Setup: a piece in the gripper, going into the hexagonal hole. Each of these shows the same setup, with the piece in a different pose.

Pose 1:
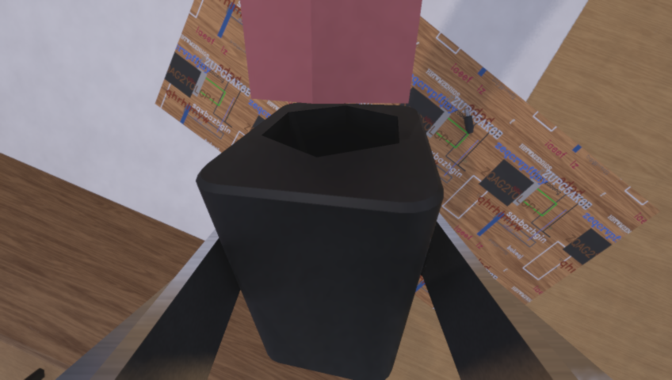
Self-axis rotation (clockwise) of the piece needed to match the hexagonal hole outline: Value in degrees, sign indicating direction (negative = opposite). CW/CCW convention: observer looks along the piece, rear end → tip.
0
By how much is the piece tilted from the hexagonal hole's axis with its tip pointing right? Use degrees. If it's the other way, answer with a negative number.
-2
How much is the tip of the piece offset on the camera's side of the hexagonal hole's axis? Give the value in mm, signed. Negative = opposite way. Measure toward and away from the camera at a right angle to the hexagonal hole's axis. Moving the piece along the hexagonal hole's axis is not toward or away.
3
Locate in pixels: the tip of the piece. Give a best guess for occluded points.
(334, 98)

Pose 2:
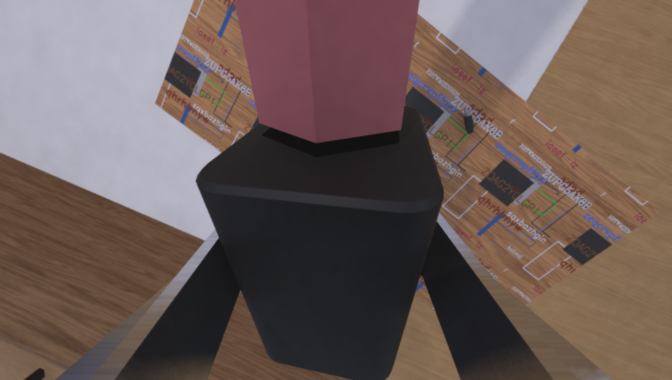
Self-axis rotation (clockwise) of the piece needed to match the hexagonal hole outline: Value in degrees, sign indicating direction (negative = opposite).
0
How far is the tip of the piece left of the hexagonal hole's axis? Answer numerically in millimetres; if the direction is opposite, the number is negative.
0
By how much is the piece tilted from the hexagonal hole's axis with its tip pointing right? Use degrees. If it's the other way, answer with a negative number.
0
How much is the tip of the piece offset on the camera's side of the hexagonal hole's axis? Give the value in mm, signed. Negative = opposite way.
0
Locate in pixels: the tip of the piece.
(334, 113)

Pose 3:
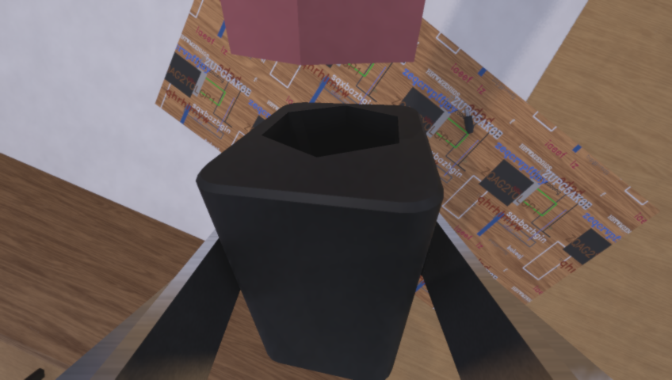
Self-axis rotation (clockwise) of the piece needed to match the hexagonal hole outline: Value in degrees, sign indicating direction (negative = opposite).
0
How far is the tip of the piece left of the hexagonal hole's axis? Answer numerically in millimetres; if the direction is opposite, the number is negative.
1
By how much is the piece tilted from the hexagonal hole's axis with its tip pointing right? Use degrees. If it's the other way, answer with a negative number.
-2
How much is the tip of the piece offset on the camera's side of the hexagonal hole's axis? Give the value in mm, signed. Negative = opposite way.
5
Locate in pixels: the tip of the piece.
(328, 52)
